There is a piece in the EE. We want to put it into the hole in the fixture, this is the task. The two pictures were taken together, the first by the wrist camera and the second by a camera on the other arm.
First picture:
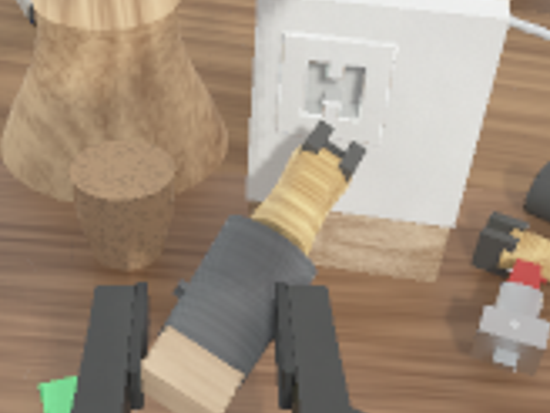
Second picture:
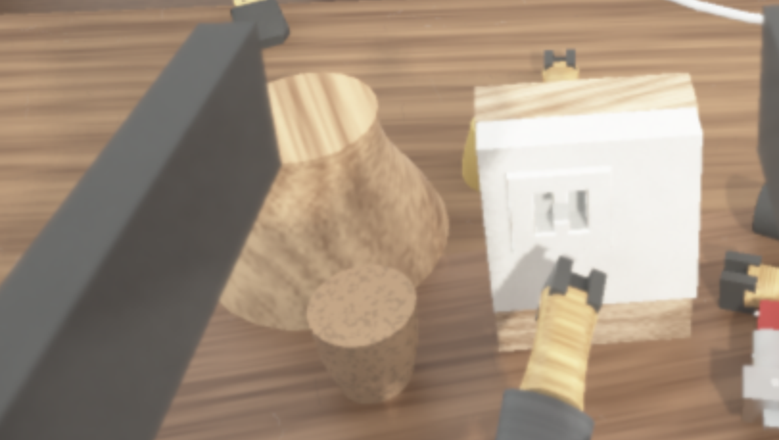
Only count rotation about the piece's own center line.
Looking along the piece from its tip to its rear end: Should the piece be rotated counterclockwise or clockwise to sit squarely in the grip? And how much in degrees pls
23.8 deg clockwise
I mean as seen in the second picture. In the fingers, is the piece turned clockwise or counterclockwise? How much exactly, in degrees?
23.8 deg clockwise
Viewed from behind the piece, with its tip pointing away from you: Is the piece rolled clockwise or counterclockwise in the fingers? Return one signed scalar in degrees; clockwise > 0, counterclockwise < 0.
+23.8
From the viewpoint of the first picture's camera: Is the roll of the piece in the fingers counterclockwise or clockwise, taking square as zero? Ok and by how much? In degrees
23.8 deg clockwise
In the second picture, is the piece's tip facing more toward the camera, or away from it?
away
